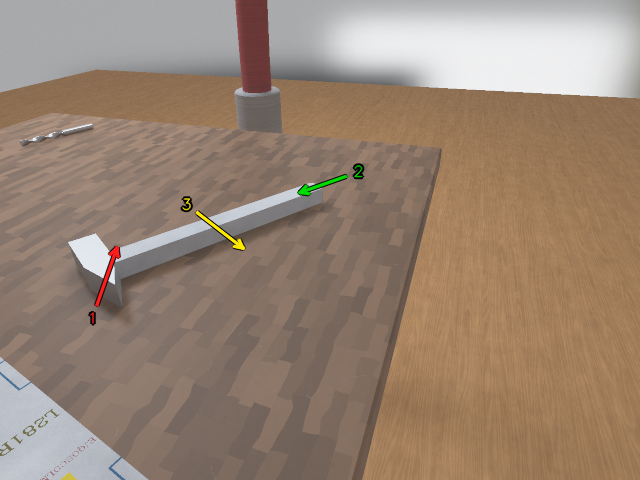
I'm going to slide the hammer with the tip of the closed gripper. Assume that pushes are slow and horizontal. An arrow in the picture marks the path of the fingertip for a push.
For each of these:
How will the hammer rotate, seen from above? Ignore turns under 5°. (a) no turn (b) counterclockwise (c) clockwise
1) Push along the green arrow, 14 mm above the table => a
